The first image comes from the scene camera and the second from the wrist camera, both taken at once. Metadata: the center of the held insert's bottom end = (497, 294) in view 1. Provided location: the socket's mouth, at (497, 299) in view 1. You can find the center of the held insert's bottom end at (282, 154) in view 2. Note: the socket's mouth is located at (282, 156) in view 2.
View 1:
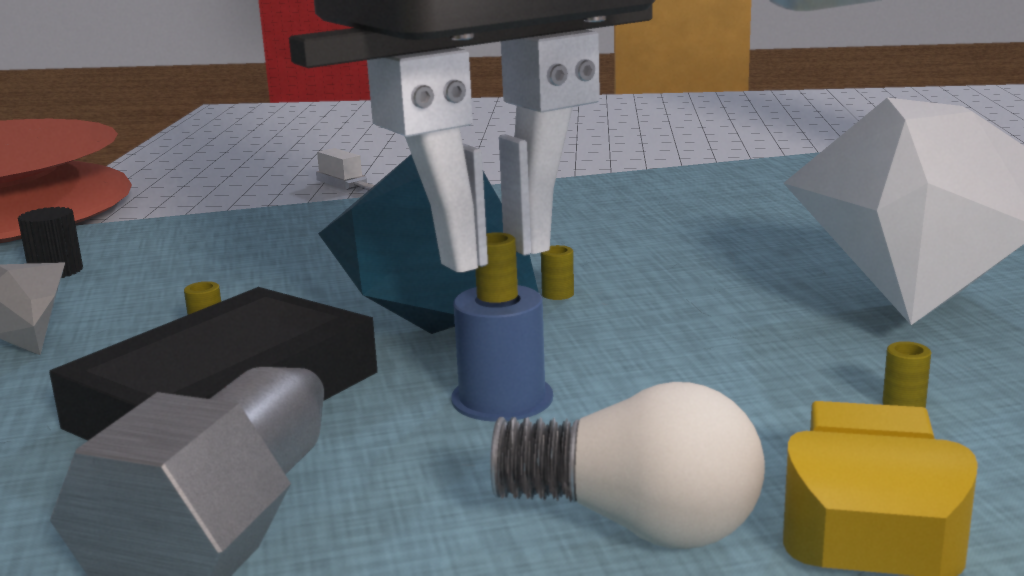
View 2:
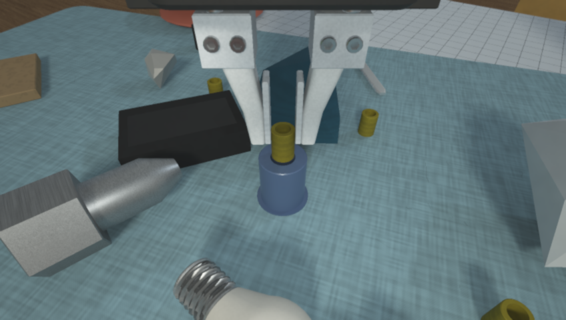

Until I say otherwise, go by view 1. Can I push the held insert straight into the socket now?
Yes. It's lined up and straight, so guide it straight in.
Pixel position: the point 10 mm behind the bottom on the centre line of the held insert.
(495, 257)
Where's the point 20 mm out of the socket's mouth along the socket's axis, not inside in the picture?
(494, 222)
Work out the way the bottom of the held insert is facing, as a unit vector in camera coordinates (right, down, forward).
[0.04, 0.93, 0.36]
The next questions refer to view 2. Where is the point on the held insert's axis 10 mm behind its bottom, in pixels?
(282, 137)
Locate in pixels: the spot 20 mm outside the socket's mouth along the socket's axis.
(283, 121)
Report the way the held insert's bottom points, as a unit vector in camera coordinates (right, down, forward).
[0.00, 0.72, 0.69]
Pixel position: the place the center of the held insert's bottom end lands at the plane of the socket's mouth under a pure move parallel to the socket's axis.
(282, 156)
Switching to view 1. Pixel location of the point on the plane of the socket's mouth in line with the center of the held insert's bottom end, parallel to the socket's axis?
(497, 298)
